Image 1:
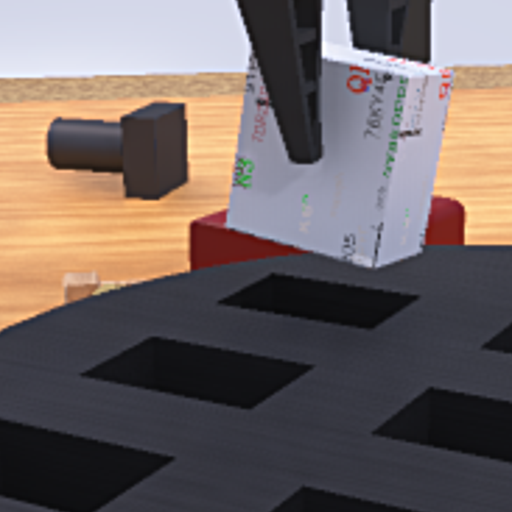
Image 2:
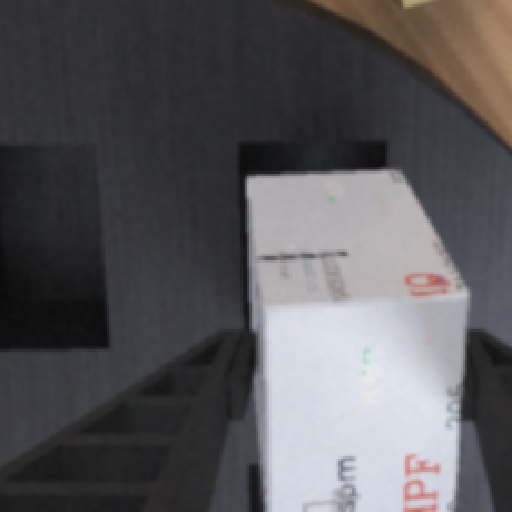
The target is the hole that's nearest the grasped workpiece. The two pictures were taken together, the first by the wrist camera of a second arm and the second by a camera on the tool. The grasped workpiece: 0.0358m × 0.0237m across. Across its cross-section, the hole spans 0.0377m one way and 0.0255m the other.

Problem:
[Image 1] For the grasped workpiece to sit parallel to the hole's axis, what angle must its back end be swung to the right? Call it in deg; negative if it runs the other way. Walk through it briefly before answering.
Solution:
Leading end at (324, 241)
30 mm back along its center line: (346, 103)
If it were straight, that would be at (324, 102)
The difference has a component of 22.8 px to the right
At about 4.8 px/mm, that's 22.8 / 4.8 = 4.8 mm
Its back end leans asin(4.8 / 30) = 9° that way, so its leading end points to the left
=> -9
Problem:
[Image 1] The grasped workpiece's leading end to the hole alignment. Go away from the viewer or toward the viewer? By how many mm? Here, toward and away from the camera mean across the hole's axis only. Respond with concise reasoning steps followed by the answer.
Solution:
Image 1: leading end at (324, 241), hole at (319, 299)
Image 2: leading end at (323, 275), hole at (314, 246)
Let g be the gap along the axis, d the offset away from image 1's camera, and s the offset to the right in image 1
s ≈ 1.1 mm
In image 1 it looks 12.6 mm out along the axis: 0.95 g + 0.31 d = 12.6
In image 2 it looks 1.6 mm across the axis (right is positive): 0.88 d + 0.47 s = 1.6
Solving: g = 12.9 mm, d = 1.2 mm
=> toward, 1.2 mm
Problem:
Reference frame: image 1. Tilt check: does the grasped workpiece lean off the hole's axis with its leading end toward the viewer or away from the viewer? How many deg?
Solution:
toward, 2 degrees
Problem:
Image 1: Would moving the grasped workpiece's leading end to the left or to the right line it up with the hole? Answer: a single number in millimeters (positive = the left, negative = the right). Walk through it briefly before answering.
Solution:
Leading end at (324, 241), hole at (319, 299)
Gap along the axis ≈ 12.9 mm
Pushed straight in, it lands at (324, 298)
Its miss has a component of 4.9 px to the right
Scale that way ≈ 4.6 px/mm
Offset = 4.9 / 4.6 = 1.1 mm
=> 1.1
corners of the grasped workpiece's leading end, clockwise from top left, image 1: (228, 228), (279, 215), (418, 253), (373, 269)
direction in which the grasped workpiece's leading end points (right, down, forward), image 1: [-0.16, 0.93, 0.32]
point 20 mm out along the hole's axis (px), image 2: (314, 290)
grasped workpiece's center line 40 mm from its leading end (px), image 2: (365, 432)
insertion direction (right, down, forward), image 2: [-0.04, -0.24, 0.97]
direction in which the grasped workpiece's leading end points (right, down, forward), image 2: [-0.15, -0.36, 0.92]
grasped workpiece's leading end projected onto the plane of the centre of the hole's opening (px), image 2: (323, 248)
